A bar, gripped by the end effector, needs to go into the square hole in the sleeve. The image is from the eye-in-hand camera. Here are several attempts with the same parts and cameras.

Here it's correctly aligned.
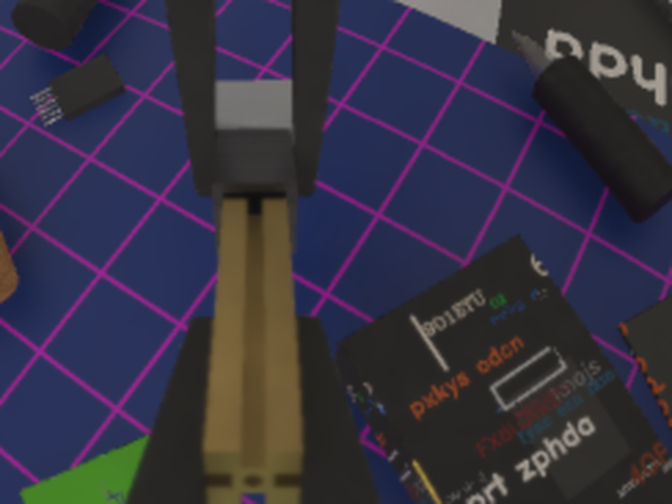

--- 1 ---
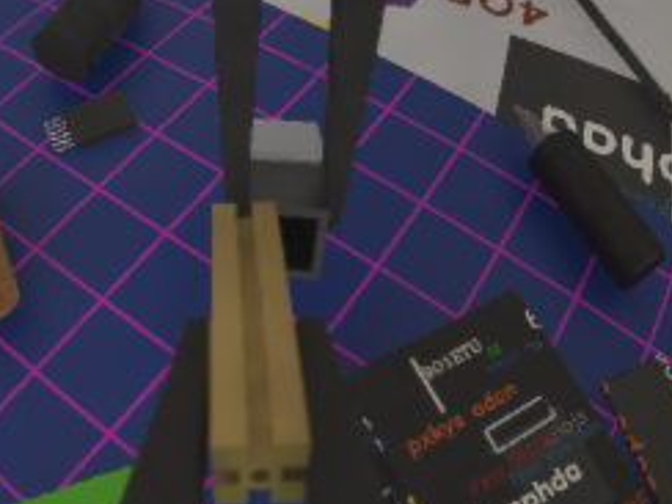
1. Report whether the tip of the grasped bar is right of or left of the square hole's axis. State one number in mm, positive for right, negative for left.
-7

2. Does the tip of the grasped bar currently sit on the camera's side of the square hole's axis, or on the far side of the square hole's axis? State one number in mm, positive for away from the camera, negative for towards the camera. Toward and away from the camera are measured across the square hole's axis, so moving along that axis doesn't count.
-5

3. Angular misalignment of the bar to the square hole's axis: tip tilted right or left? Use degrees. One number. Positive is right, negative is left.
-2
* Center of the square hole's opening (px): (285, 243)

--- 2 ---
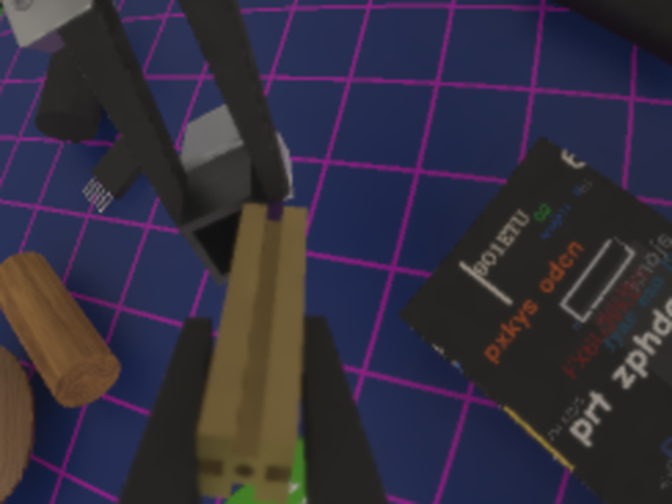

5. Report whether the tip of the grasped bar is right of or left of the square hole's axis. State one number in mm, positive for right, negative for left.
7

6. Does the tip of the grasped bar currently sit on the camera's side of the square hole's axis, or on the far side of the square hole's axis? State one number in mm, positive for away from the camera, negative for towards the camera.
-4

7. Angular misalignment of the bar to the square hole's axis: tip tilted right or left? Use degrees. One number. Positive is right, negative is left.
4
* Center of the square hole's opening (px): (233, 242)

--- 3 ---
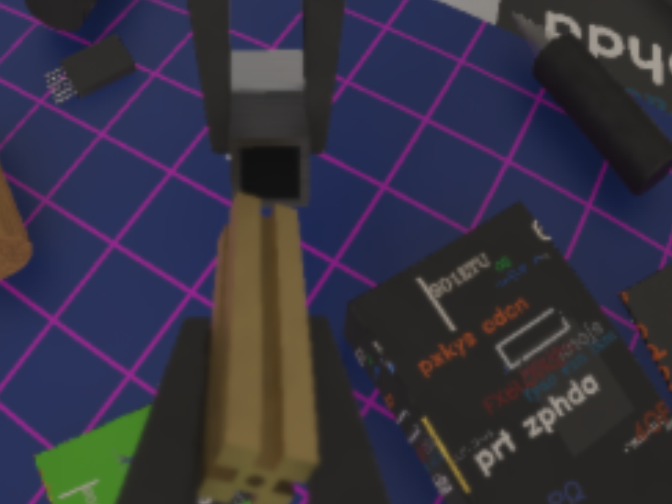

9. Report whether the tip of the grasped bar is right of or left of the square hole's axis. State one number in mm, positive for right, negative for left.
-2

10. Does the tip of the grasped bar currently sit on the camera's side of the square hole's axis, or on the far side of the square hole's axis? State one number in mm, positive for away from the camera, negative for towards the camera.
4

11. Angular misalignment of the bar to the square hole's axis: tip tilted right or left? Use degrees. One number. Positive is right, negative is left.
0
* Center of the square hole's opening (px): (269, 173)

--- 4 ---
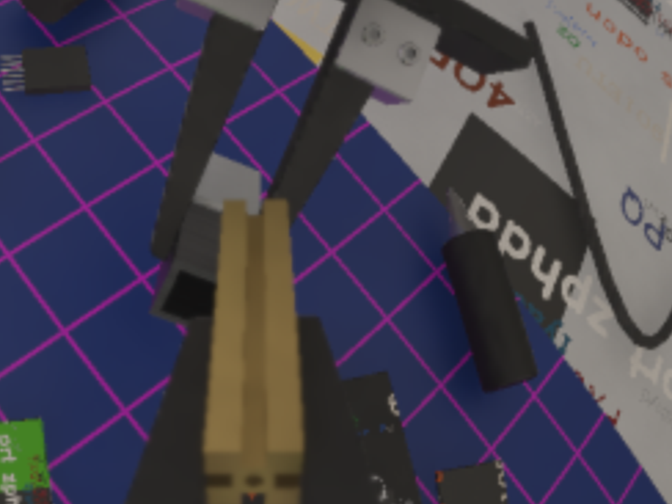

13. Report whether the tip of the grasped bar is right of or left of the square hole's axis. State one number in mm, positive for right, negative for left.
9

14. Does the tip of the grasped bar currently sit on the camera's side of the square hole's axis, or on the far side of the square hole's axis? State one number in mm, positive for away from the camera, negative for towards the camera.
-19

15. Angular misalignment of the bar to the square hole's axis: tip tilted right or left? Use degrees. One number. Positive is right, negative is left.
-1
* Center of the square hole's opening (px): (196, 300)

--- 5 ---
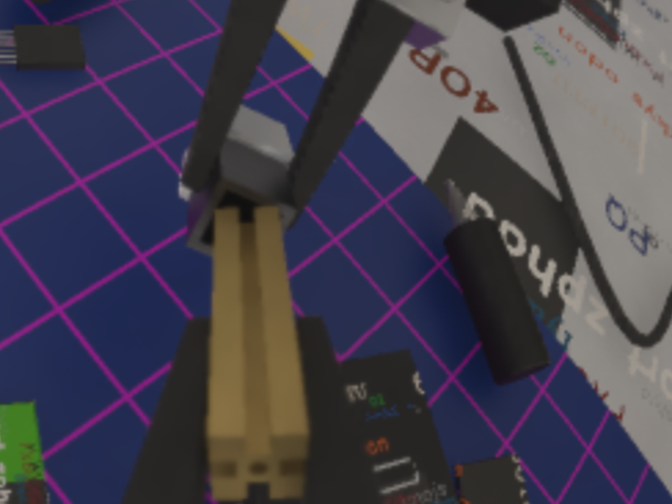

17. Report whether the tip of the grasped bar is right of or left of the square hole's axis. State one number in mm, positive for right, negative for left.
1

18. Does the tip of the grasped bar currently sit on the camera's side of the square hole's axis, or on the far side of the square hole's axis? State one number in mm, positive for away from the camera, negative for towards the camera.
1

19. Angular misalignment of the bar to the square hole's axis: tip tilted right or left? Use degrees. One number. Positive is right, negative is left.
1
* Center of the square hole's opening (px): (240, 228)

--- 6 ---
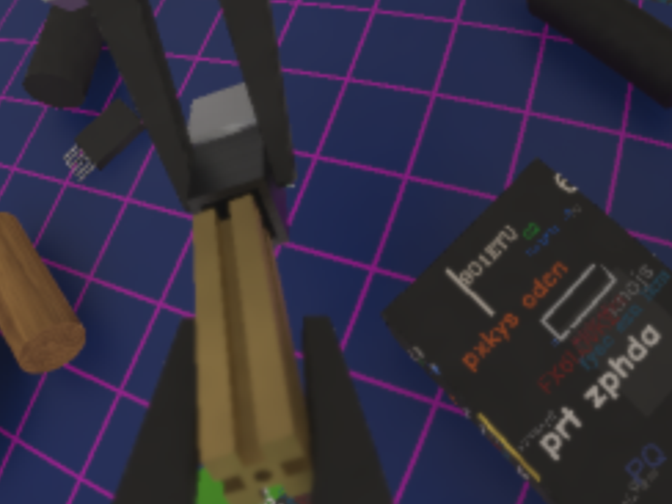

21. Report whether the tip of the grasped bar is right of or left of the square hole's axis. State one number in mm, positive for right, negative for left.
-1

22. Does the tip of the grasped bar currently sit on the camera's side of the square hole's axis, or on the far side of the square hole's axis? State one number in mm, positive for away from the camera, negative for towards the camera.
-1

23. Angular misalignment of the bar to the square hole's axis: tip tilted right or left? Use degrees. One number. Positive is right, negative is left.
-5
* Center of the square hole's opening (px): (239, 221)

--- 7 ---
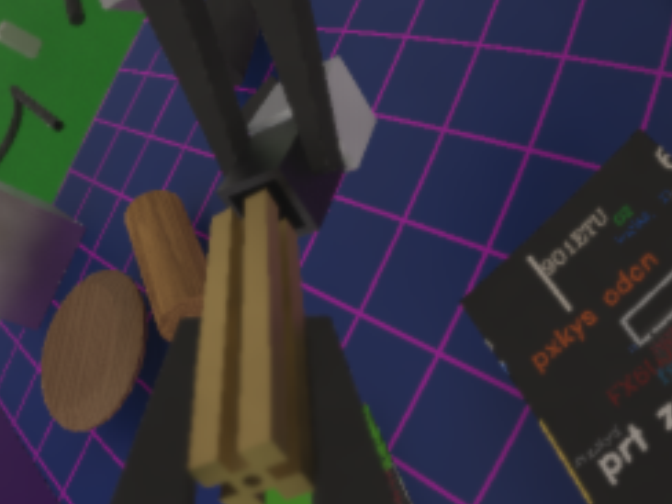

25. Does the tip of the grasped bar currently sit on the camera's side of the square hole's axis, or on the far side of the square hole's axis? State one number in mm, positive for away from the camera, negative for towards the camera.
-3

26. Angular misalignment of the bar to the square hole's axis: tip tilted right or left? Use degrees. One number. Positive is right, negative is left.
-15
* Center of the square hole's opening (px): (267, 211)
